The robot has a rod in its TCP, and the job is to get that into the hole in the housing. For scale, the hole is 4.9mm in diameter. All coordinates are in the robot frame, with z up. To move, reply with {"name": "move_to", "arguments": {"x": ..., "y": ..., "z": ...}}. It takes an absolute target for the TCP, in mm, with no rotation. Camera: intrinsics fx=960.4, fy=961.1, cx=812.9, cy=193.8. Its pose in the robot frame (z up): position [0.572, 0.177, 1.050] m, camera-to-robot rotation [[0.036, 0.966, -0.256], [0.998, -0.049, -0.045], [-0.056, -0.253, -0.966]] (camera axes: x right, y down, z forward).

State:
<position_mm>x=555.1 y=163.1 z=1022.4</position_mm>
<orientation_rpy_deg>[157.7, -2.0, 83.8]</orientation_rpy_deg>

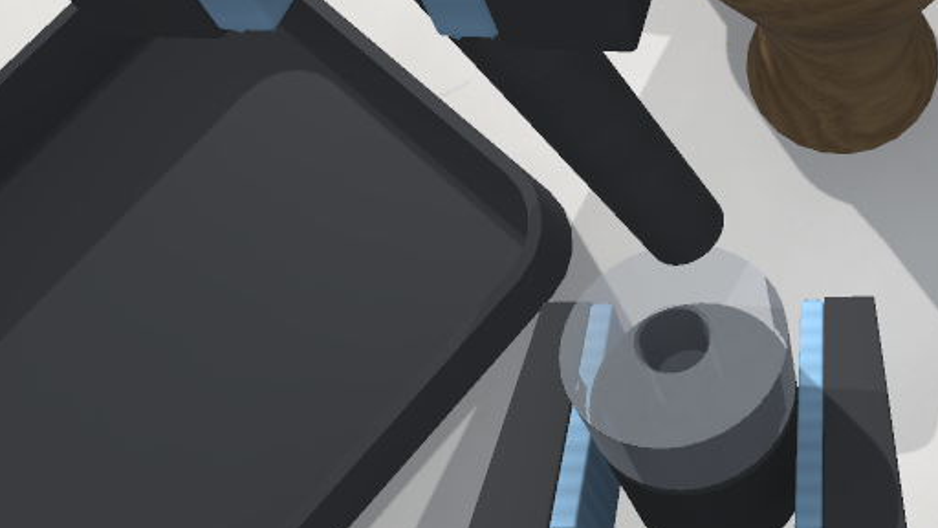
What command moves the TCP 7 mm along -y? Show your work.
Now at x=555.1 y=163.1 z=1022.4
Move by x=0.0 y=-7.0 z=0.0
x: 555.1 + 0.0 = 555.1
y: 163.1 - 7.0 = 156.1
z: 1022.4 + 0.0 = 1022.4
Answer: {"name": "move_to", "arguments": {"x": 555.1, "y": 156.1, "z": 1022.4}}
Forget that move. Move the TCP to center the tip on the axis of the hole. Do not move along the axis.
{"name": "move_to", "arguments": {"x": 551.1, "y": 158.9, "z": 1020.8}}
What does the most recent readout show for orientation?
[157.7, -2.0, 83.8]
